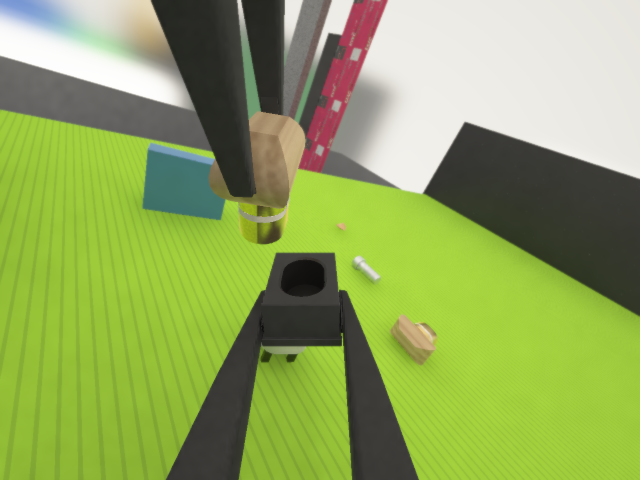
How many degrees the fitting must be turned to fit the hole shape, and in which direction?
3° counterclockwise

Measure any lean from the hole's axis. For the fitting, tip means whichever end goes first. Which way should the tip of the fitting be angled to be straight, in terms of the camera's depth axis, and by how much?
Toward the camera, 12°

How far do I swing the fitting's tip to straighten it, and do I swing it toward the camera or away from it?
12°, toward the camera

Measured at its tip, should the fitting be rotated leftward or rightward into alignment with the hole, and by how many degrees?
Rightward, 7°

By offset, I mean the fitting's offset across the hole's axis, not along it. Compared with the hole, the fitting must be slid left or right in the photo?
Right

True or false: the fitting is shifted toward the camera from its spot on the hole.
False

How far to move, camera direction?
5 mm toward the camera.

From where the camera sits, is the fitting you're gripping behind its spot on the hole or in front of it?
Behind
